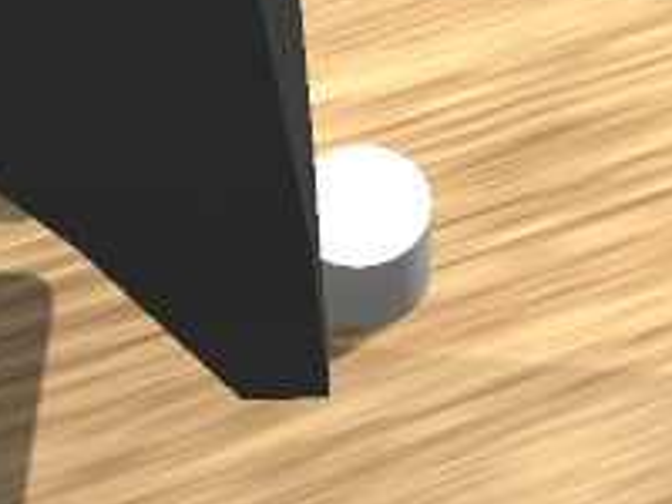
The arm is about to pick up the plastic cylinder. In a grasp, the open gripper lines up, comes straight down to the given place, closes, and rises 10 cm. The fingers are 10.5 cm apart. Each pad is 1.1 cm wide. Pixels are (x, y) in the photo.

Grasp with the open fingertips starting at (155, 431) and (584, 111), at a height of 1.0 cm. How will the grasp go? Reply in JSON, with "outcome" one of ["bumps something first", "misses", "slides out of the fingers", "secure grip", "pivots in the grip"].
{"outcome": "secure grip"}
